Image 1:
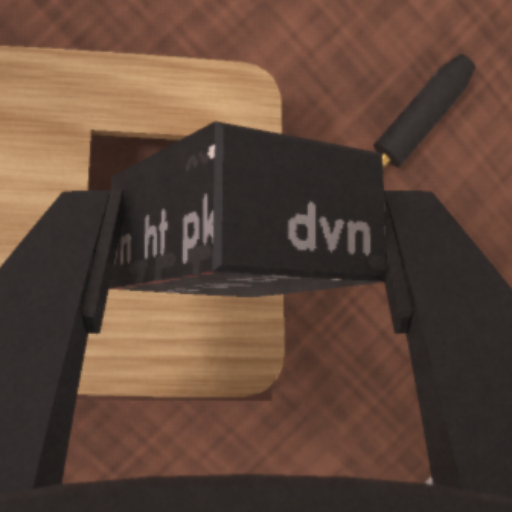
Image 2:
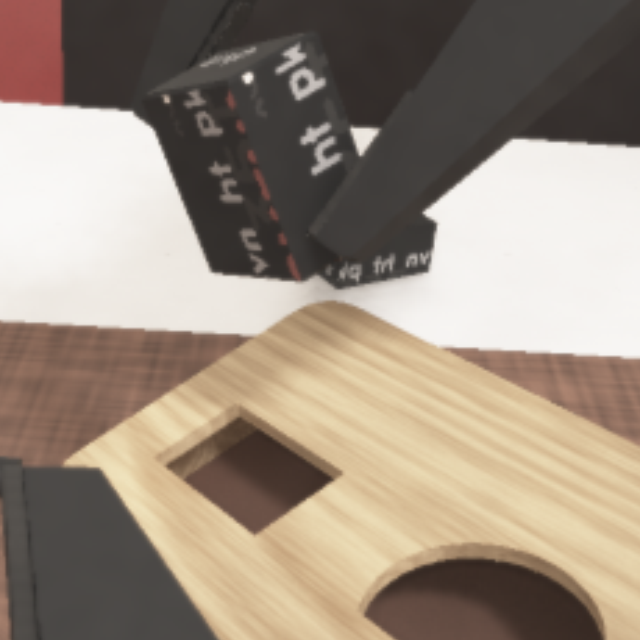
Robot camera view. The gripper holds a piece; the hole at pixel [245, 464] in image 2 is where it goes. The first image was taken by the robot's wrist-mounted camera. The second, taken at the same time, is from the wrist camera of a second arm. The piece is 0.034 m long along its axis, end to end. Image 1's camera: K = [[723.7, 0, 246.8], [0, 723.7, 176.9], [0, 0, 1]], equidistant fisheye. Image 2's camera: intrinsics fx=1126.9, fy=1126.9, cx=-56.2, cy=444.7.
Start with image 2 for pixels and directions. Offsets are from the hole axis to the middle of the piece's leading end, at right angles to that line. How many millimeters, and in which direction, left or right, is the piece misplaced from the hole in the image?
14 mm, right
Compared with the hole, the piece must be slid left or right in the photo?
Left
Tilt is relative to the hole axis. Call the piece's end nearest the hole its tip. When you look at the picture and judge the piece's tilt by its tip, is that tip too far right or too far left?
The tip is too far right.
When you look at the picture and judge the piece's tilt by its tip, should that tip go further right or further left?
The tip should go further left.
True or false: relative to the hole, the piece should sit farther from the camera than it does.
False
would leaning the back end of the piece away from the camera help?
no
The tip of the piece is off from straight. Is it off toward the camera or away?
toward
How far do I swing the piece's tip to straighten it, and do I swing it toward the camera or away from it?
16°, away from the camera
